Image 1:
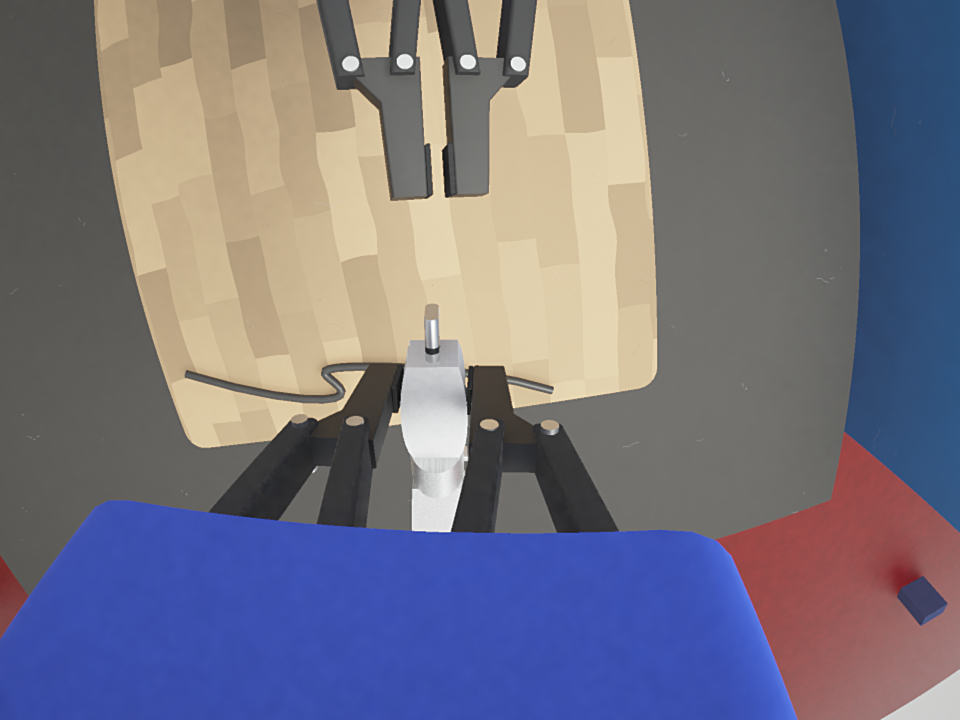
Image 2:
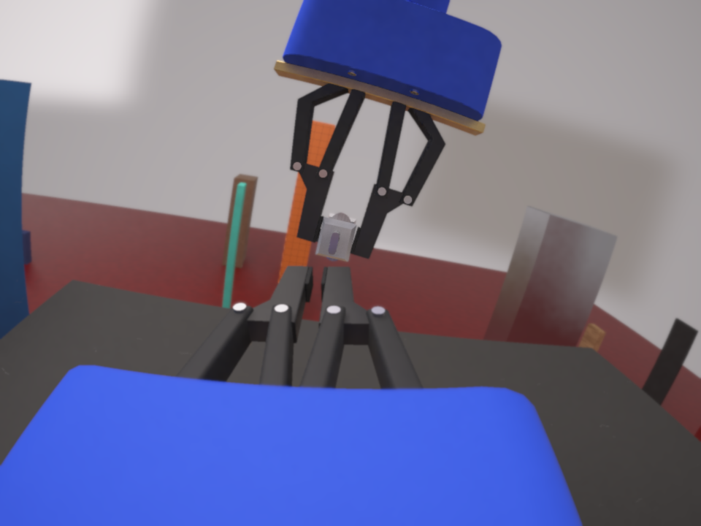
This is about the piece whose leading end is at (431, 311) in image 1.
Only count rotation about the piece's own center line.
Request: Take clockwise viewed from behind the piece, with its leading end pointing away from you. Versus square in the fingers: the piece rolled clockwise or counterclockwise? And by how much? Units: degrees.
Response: 4° clockwise
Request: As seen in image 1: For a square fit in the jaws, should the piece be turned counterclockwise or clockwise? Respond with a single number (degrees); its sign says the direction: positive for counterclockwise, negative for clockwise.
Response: -4
